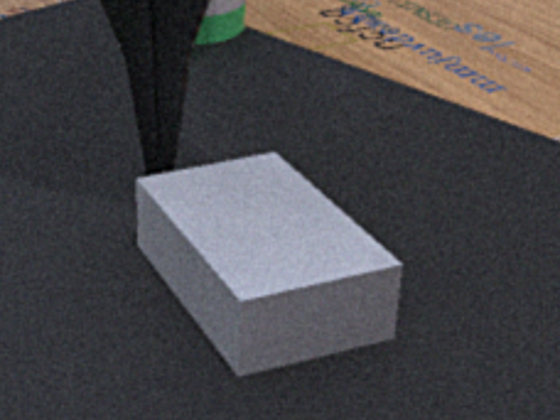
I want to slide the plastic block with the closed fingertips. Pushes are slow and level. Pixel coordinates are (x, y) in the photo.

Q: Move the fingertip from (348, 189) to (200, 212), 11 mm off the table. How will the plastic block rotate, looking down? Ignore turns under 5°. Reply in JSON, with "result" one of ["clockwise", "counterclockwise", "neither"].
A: {"result": "counterclockwise"}
